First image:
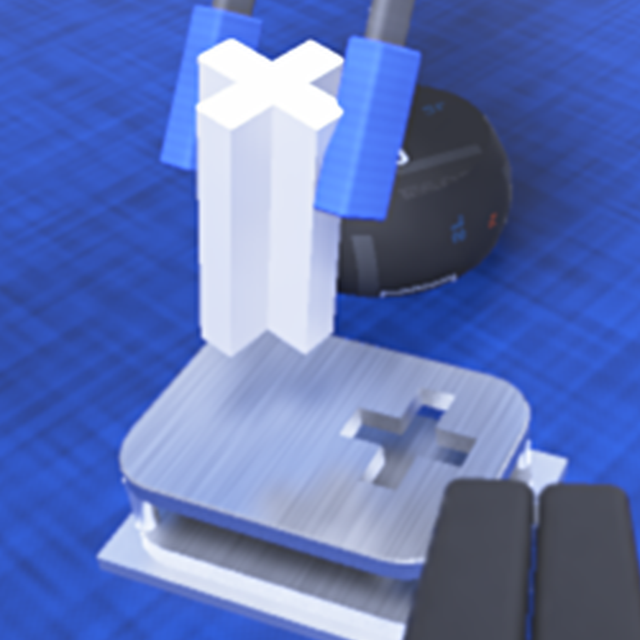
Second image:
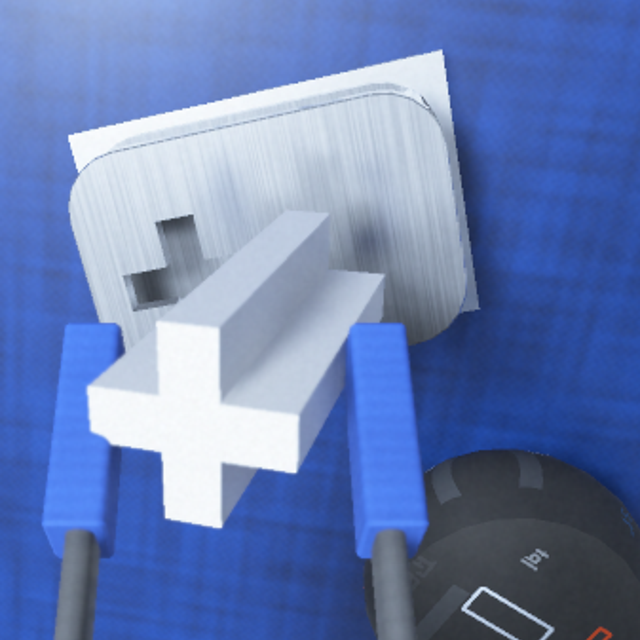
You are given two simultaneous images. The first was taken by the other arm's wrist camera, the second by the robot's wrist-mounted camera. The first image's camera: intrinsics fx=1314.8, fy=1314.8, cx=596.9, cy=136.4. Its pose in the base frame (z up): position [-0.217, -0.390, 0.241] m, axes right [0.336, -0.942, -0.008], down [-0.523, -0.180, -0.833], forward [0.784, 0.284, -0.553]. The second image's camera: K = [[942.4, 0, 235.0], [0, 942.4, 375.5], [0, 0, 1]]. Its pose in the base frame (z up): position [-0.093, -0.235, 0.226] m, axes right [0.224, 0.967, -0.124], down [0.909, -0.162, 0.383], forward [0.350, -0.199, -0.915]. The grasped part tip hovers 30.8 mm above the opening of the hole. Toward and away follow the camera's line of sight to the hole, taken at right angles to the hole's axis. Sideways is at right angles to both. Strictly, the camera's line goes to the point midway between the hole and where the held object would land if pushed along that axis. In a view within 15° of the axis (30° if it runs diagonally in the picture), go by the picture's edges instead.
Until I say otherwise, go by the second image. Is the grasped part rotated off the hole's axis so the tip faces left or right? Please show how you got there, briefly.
Tip at [306, 288]
50 mm back along its center line: [214, 399]
If it were straight, that would be at [285, 398]
The difference has a component of 65.0 px left
At about 7.33 px/mm, that's 65.0 / 7.33 = 8.9 mm
Its back end leans asin(8.9 / 50) = 10° that way, so its tip points right
So: Right
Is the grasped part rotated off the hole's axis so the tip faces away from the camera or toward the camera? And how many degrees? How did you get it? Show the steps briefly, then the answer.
If it were straight, the grasped part would be seen about 18° from end-on
It's seen about 23° from end-on
Its back end leans 23 - 18 = 5° away from the camera, so its tip points toward the camera
So: 5° toward
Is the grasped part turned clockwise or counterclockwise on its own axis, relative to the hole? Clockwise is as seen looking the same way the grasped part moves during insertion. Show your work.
Across its tip, its midline runs from [232, 280] to [383, 296]
Matched to the hole, that would run from [234, 297] to [382, 278]
So it's rolled about 13° clockwise
So: Clockwise
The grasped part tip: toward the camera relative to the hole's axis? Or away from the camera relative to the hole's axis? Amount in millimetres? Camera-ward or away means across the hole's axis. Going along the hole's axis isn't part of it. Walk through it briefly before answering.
The second image: tip at [306, 288], hole at [190, 282]
The first image: tip at [267, 308], hole at [408, 436]
Let g be the gap along the axis, d the offset away from the second image's camera, and s the offset to the right in the second image
s ≈ 22.1 mm
In the second image it looks -9.7 mm out along the axis: 0.34 g + 0.93 d - 0.15 s = -9.7
In the first image it looks 30.4 mm out along the axis: 0.7 g + 0.3 d + 0.65 s = 30.4
Solving: g = 30.7 mm, d = -18.1 mm
So: 18.1 mm toward
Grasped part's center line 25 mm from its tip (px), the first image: [269, 220]
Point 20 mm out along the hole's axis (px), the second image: [173, 311]
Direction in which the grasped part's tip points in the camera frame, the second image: [0.32, -0.39, 0.87]
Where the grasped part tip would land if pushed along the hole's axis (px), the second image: [314, 245]
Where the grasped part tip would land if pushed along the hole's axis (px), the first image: [287, 414]
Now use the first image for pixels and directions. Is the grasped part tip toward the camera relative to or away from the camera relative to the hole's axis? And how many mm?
14.0 mm away
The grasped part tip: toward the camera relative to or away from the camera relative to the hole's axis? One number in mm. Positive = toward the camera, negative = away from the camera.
-14.0
